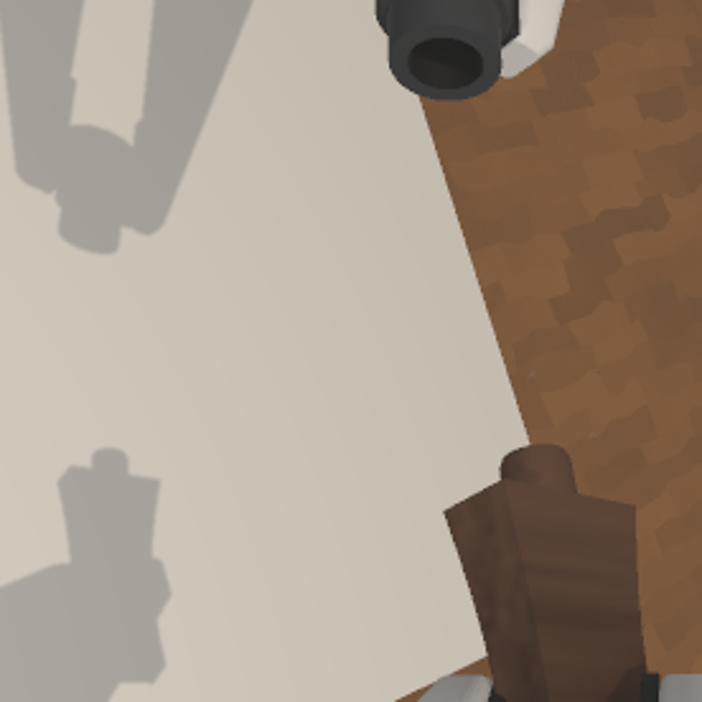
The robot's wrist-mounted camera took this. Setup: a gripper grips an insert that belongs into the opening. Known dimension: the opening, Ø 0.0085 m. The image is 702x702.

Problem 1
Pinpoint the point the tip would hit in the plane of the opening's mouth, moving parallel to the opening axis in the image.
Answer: (517, 100)
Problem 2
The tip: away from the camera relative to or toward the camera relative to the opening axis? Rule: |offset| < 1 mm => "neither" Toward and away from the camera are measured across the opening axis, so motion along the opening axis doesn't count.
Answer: Away
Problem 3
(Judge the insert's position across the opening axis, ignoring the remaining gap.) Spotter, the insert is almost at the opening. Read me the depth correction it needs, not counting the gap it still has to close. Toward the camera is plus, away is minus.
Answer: +5.9 mm
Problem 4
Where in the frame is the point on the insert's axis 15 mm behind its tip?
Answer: (557, 593)
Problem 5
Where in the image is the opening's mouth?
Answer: (445, 64)
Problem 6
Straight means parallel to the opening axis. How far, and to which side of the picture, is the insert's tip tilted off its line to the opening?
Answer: 7° to the left
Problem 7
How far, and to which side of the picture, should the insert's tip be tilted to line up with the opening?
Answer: 7° to the right
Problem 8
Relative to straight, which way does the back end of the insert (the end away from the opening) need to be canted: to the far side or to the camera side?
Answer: Camera side
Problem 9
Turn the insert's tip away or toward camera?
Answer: away
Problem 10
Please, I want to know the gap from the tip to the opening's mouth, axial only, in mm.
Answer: 46.6
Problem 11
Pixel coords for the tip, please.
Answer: (533, 456)
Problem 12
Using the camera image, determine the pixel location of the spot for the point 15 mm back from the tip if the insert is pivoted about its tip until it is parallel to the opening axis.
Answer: (539, 592)
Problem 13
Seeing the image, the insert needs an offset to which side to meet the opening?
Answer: The left
